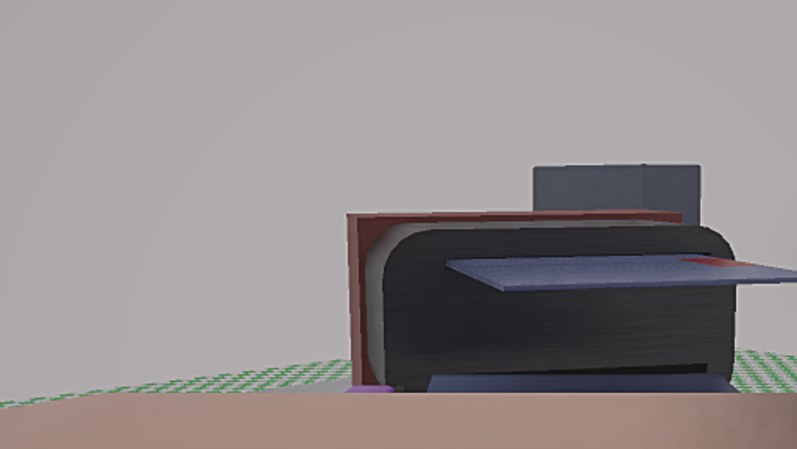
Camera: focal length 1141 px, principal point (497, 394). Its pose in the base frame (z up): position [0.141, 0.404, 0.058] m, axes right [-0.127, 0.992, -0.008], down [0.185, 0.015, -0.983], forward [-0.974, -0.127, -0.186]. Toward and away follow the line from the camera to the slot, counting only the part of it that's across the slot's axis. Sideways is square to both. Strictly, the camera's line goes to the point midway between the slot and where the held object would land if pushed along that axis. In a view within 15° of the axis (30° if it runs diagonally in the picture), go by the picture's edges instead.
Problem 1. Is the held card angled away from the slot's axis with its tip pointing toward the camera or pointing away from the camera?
Away
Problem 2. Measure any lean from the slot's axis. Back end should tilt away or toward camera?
away
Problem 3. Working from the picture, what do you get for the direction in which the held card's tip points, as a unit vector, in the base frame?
[-0.99, -0.13, -0.01]
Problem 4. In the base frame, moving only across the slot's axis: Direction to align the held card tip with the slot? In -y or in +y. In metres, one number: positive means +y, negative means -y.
0.005
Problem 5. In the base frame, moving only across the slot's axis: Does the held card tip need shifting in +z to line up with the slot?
No
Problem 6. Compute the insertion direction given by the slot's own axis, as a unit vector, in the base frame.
[-0.94, -0.33, 0.00]
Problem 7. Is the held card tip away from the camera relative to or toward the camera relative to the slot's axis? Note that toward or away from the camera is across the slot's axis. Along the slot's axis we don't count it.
Toward
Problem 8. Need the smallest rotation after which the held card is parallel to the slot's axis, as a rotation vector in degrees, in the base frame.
[0, 1, 12]
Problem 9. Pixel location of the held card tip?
(576, 377)
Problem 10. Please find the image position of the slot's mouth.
(580, 374)
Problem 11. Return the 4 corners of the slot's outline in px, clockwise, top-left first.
(450, 375), (705, 364), (704, 373), (450, 384)
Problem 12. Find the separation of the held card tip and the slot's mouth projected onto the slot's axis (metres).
0.017 m
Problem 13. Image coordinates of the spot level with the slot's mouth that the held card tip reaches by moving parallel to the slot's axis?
(553, 363)
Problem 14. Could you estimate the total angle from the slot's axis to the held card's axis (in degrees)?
11.8 degrees
